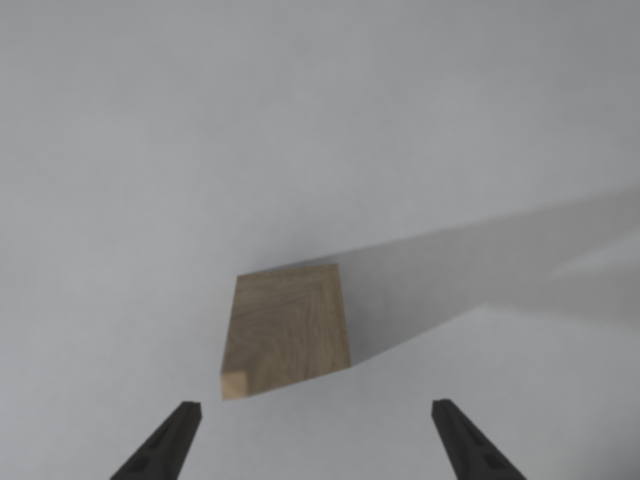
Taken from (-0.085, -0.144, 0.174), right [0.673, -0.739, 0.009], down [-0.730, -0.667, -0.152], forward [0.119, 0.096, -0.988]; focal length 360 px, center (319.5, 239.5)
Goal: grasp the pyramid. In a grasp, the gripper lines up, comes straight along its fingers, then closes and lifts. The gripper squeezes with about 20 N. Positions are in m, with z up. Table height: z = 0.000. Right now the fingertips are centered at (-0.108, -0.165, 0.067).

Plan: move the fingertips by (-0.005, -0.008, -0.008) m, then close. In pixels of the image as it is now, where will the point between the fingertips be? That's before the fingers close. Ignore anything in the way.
(326, 432)

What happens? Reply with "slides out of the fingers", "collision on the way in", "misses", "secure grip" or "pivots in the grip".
misses

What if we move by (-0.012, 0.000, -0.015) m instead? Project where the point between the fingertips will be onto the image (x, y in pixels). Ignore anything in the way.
(291, 423)

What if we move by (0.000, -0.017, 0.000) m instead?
(362, 451)

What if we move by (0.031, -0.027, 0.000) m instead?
(459, 389)

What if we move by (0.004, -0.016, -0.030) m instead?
(357, 404)
